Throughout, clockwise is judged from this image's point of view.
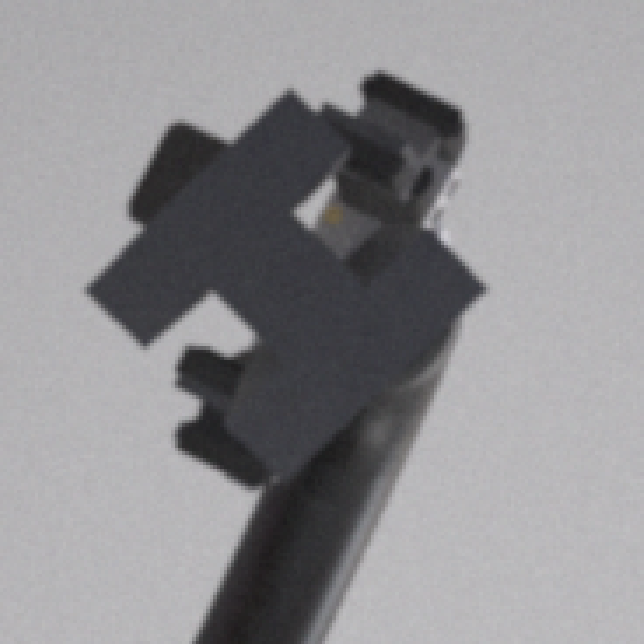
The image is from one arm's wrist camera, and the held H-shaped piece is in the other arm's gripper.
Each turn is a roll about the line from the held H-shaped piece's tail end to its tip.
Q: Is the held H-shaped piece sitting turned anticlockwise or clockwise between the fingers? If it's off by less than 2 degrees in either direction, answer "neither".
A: clockwise
